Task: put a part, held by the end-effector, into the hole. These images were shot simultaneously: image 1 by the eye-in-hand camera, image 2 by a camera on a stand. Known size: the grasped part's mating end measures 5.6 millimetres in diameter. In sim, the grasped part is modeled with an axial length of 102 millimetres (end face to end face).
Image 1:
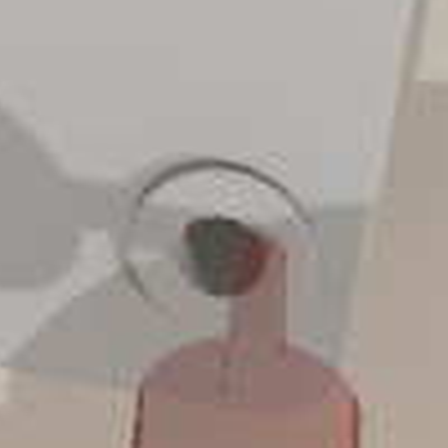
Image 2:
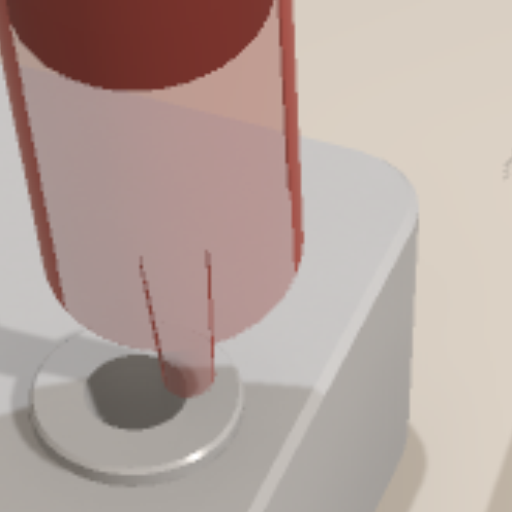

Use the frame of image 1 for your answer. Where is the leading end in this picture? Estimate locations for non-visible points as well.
(262,252)

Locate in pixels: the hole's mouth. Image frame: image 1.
(220,257)

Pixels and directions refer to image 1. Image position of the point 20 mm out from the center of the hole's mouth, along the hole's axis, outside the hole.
(199,379)

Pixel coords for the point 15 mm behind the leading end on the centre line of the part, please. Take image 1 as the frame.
(253,370)

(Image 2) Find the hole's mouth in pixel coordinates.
(135,391)

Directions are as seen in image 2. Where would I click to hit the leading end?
(188,375)

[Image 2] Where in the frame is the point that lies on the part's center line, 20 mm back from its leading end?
(172,243)

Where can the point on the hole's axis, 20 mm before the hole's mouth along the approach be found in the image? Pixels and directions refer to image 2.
(125,219)

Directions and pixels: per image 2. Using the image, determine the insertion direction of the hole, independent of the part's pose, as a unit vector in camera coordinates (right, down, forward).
[0.02, 0.70, 0.71]

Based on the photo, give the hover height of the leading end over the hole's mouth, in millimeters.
1.3

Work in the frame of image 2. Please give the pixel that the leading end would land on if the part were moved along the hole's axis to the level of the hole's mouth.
(189,386)

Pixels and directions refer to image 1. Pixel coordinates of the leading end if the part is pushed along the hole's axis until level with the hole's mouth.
(263,244)

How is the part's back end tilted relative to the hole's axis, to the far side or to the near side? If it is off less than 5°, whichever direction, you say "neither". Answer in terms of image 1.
far side

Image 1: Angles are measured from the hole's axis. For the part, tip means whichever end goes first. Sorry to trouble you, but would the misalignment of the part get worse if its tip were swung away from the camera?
No

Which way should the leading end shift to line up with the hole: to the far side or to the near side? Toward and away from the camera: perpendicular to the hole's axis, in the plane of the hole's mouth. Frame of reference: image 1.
far side

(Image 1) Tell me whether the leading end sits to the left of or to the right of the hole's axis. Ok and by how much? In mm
3.9 mm right

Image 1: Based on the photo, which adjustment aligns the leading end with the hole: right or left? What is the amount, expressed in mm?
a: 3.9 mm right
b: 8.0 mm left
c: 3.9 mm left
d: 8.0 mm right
c
